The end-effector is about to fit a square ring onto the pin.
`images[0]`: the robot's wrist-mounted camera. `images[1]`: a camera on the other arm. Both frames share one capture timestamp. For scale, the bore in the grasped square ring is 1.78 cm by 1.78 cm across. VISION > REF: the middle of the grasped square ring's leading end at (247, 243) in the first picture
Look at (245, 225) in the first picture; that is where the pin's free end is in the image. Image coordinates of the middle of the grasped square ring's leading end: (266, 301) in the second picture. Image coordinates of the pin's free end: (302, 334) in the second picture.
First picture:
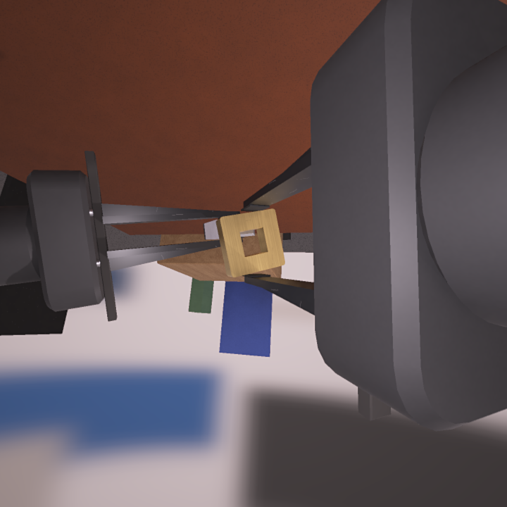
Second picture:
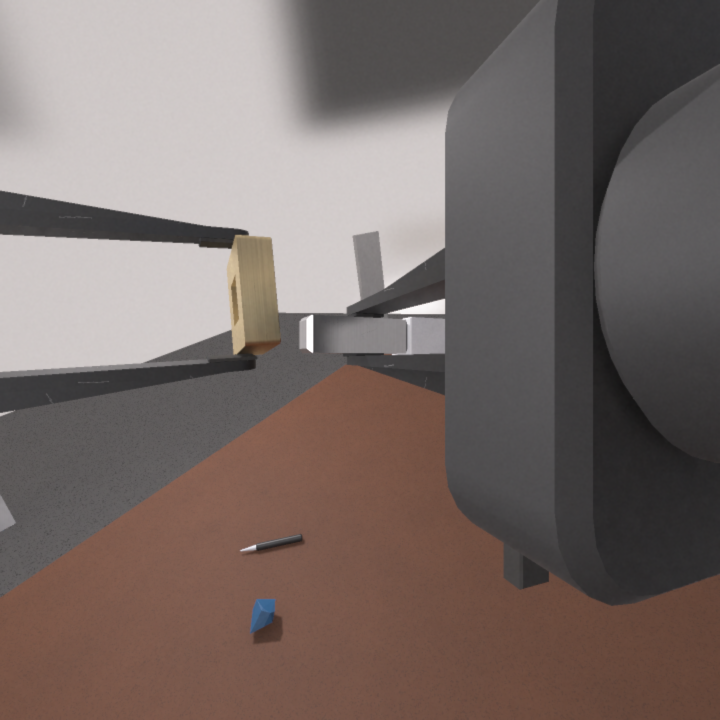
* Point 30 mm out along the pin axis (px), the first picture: (259, 223)
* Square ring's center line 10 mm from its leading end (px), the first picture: (252, 242)
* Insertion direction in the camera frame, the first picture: [-0.36, -0.05, 0.93]
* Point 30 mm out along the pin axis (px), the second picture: (234, 332)
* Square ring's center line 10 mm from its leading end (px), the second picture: (242, 301)
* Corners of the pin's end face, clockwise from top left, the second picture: (299, 322), (306, 319), (306, 348), (299, 348)
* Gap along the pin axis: 17.4 mm
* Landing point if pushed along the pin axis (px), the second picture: (306, 304)
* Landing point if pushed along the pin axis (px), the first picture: (240, 242)

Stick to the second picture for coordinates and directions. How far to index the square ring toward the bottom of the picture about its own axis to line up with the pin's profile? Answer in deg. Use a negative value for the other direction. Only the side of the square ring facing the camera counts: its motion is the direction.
5

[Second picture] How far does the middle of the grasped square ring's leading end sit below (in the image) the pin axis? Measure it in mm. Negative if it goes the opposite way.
-13.7

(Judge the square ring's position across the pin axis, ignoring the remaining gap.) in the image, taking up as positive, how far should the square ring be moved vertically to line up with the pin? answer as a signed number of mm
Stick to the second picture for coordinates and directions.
-13.7 mm

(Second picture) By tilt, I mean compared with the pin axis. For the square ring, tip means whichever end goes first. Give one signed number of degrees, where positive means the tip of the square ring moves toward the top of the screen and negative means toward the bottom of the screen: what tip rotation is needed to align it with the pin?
-4

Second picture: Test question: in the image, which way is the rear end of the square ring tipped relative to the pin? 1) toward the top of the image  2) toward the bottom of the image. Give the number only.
2

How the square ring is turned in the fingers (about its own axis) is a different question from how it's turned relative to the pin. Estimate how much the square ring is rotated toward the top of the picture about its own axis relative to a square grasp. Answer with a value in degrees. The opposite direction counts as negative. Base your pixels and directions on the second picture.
11

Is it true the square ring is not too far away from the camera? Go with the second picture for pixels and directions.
Yes

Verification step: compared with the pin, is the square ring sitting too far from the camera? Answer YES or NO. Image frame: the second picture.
NO

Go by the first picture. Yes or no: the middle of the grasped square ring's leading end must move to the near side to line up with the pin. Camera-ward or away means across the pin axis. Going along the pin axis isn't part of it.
No
